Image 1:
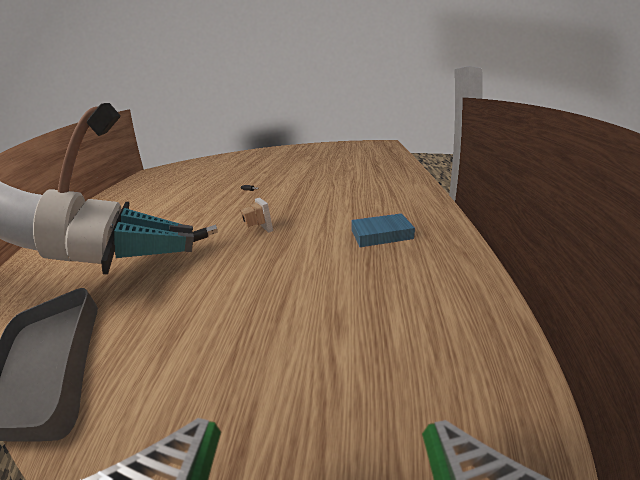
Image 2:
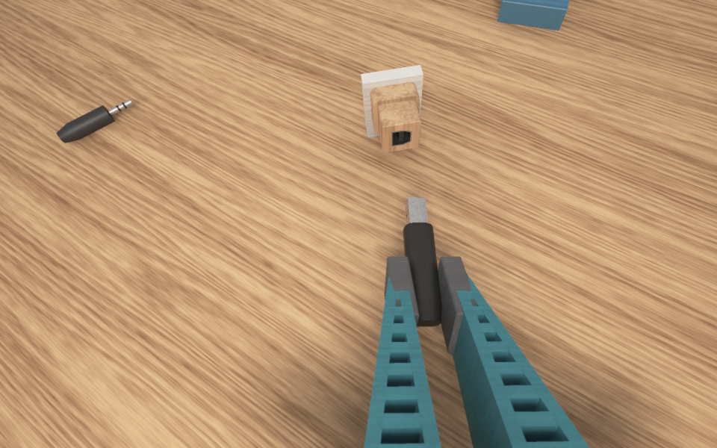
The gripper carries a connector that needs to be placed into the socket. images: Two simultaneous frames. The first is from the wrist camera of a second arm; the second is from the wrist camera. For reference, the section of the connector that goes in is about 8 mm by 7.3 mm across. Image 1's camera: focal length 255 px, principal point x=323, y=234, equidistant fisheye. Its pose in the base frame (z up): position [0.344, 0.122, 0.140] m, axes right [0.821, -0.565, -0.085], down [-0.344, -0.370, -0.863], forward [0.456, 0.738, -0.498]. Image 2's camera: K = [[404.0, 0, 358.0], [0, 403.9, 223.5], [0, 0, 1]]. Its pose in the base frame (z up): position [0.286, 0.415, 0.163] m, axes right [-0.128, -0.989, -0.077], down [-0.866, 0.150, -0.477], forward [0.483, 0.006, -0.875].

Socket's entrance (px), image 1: x=243, y=218
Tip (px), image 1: x=217, y=228
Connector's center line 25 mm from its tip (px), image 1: x=196, y=235
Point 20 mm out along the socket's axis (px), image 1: x=228, y=224
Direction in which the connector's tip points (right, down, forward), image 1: [0.88, -0.31, 0.36]
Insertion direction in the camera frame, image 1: [0.82, -0.34, 0.46]
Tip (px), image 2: x=415, y=201
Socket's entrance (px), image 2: x=401, y=137
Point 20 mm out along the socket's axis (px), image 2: x=409, y=174
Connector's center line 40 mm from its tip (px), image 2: x=424, y=297
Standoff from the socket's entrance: 33.6 mm
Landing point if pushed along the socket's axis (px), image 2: x=400, y=138
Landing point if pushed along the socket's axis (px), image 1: x=243, y=219
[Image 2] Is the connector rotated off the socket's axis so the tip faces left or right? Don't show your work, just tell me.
Right
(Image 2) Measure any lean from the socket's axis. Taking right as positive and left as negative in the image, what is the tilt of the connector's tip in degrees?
7°
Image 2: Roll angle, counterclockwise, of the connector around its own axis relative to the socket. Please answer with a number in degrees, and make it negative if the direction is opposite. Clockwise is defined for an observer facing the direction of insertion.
-6
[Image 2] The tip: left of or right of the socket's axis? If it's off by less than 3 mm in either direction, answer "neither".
neither
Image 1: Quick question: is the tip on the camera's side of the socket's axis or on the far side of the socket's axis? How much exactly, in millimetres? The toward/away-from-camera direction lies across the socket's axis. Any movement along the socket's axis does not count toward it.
Far side, 0.6 mm
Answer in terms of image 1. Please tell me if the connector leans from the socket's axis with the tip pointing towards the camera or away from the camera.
Towards
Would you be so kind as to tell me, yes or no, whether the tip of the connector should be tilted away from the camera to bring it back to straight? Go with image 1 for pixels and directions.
Yes
